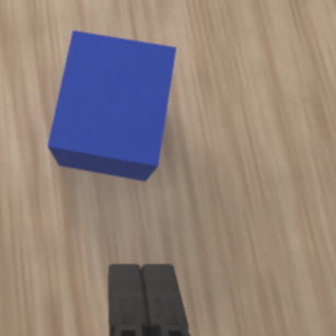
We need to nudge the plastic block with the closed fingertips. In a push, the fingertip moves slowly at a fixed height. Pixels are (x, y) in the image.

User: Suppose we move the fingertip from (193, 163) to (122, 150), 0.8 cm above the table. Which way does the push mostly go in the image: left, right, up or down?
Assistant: left

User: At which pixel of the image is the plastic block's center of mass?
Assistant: (112, 112)

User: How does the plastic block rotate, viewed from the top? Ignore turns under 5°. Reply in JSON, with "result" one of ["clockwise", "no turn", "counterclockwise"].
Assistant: {"result": "clockwise"}
